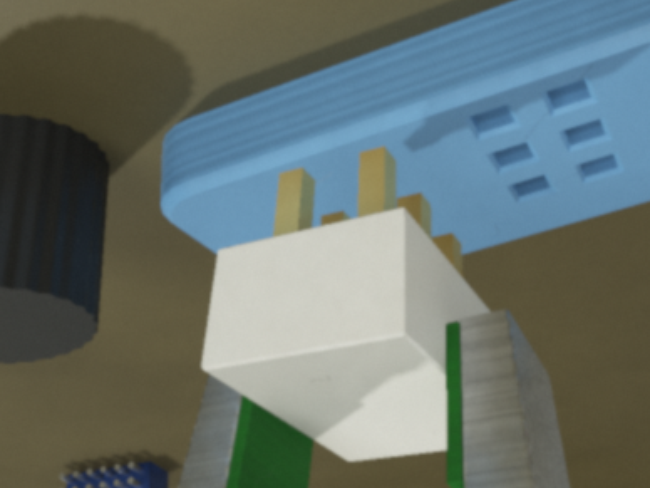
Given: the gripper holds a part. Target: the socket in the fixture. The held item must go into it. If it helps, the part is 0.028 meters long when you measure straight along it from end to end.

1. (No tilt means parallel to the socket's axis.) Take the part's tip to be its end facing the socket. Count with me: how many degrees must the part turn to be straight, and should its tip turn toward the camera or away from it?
4 degrees, toward the camera.
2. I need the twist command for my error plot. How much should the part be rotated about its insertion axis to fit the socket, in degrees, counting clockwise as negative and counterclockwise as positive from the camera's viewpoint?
-2°
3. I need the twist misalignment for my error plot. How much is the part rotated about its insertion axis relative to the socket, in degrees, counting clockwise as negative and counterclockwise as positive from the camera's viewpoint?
2°
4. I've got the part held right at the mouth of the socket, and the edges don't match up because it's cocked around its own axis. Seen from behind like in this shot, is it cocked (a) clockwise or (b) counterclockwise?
b
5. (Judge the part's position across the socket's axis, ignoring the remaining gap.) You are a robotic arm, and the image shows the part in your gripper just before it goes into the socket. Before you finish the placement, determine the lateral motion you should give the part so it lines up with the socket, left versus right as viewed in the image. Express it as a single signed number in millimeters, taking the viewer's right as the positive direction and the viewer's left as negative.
+27.7 mm
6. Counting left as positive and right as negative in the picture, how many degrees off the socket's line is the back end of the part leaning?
7°
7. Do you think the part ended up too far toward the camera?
Yes
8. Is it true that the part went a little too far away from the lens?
No
